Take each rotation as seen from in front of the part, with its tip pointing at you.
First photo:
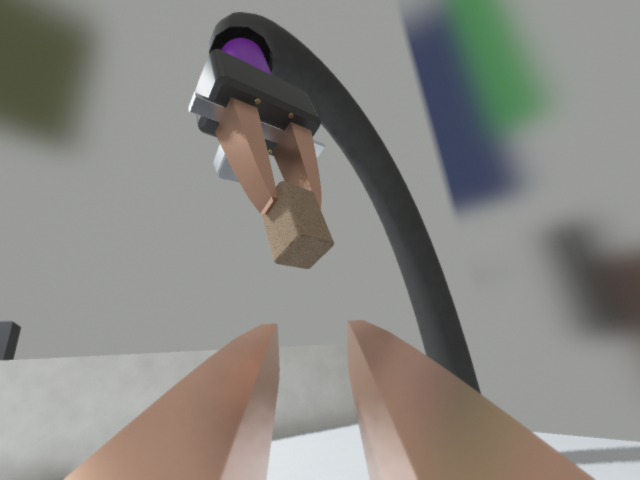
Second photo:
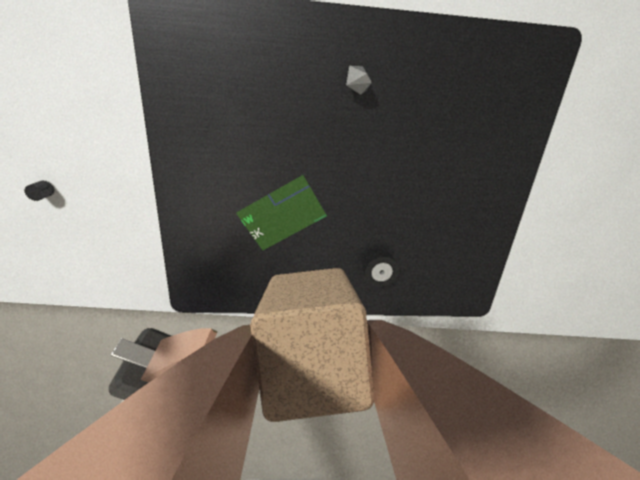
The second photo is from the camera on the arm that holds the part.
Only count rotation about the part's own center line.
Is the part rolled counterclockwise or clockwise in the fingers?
Clockwise
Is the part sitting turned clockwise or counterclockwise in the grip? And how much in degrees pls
Clockwise, 4°
